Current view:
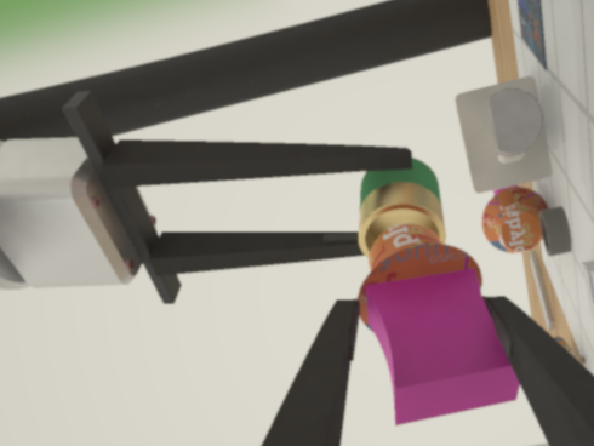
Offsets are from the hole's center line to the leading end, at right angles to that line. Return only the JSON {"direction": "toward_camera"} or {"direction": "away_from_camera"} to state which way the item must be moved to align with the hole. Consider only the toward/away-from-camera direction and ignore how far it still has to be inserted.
{"direction": "away_from_camera"}
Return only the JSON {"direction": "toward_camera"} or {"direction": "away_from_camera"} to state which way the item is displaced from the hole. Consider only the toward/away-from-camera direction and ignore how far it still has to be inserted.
{"direction": "toward_camera"}
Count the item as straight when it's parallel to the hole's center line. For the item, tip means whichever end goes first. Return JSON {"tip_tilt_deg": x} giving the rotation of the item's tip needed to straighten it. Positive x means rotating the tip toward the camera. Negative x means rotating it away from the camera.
{"tip_tilt_deg": 2.2}
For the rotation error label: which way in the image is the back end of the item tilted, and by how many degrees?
Right, 11.4°
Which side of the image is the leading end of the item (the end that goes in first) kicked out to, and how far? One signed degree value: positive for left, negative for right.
11.4°
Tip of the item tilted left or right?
Left
